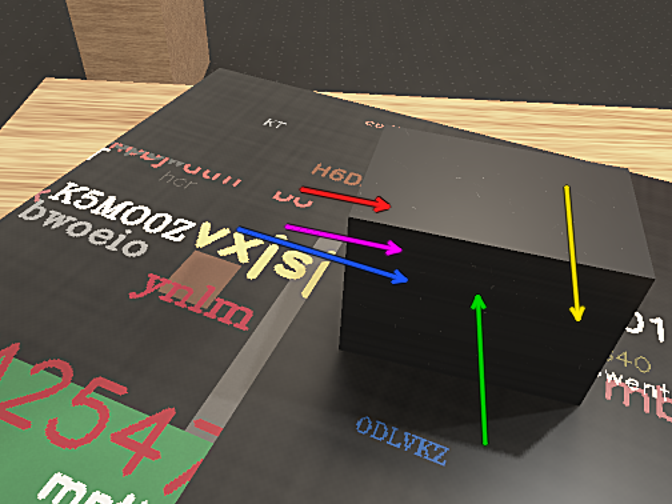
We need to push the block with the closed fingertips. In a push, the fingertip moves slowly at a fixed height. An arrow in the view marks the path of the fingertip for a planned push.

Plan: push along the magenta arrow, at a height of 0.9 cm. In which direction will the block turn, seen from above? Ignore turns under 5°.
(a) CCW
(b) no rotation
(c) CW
c

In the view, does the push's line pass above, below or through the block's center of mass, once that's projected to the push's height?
Above it

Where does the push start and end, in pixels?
From (287, 226) to (399, 250)
